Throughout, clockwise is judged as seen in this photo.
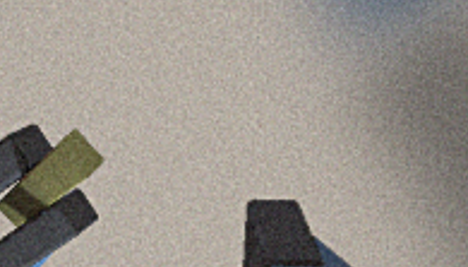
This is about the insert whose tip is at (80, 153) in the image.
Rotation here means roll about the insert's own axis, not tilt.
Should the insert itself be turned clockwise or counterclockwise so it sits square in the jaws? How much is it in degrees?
10 deg clockwise

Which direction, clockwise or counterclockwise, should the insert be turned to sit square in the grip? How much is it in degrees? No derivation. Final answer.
10 deg clockwise
